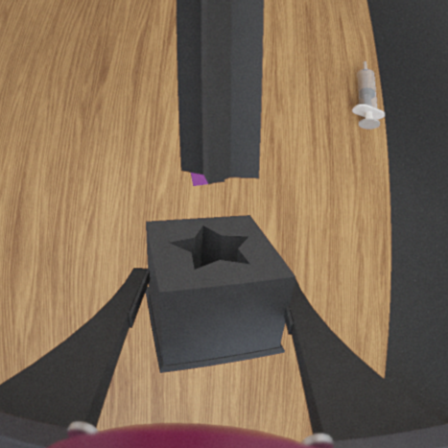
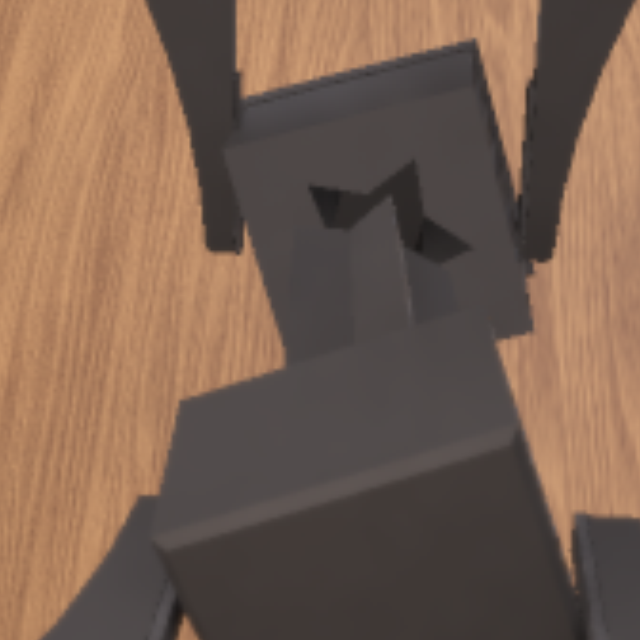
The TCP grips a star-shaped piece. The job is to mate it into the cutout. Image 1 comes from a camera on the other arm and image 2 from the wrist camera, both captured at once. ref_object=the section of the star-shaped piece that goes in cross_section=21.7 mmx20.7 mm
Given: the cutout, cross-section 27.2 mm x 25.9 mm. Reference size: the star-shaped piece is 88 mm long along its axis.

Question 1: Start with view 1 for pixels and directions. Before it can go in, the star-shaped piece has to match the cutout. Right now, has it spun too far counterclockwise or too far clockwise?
counterclockwise

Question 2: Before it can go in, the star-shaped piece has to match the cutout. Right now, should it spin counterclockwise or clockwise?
clockwise

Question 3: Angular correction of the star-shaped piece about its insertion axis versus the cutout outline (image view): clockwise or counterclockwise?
clockwise

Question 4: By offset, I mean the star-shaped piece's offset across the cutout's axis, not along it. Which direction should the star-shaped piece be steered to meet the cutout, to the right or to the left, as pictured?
It should be steered to the left.

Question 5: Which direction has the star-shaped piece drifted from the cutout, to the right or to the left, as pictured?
It has drifted to the right.

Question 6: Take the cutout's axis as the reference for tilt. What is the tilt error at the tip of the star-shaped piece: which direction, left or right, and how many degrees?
Right, 4°

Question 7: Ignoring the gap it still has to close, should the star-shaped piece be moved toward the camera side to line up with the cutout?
No

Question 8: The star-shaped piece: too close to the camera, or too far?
Too close

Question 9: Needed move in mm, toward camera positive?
-4 mm
